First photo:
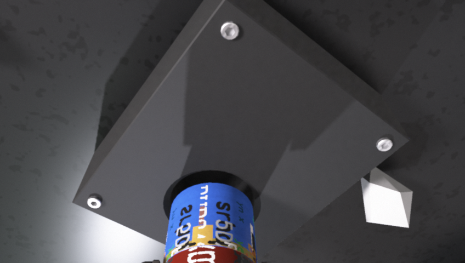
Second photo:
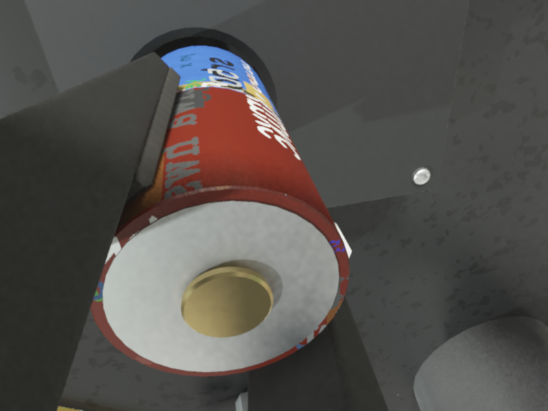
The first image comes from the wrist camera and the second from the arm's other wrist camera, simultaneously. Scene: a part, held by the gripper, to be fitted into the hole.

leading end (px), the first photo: (212, 212)
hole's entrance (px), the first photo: (212, 206)
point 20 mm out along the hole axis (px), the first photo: (210, 258)
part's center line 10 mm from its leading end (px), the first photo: (211, 237)
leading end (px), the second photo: (203, 113)
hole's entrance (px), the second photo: (200, 110)
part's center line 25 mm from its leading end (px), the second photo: (211, 176)
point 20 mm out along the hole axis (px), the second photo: (205, 154)
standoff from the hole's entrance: 0.3 cm
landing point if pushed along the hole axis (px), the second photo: (203, 108)
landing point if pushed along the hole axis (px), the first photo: (212, 205)

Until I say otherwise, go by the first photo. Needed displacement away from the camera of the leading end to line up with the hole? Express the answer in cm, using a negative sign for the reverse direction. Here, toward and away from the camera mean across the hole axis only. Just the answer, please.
0.1

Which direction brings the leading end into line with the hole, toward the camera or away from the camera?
away

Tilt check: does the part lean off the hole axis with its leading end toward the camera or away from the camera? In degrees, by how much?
0.0 degrees
